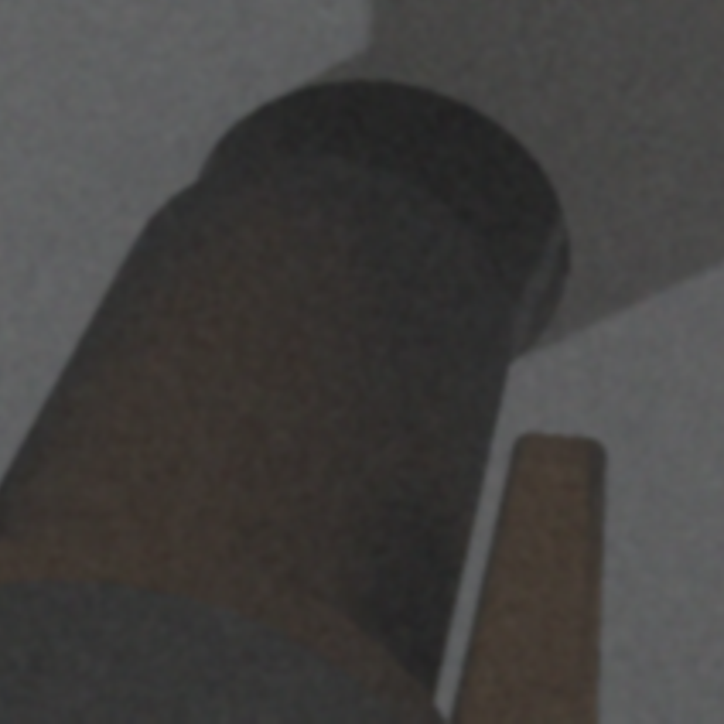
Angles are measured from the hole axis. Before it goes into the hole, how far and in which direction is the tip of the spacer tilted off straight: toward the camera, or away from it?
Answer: 5° away from the camera

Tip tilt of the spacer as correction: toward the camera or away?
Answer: As correction, the tip should be tilted 5° toward the camera.

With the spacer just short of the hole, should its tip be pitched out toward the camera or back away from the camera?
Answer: Out toward the camera

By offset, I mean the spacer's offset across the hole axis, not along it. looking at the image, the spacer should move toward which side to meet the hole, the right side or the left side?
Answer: the right side

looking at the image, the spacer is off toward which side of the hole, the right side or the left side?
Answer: the left side

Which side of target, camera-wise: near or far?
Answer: Far.
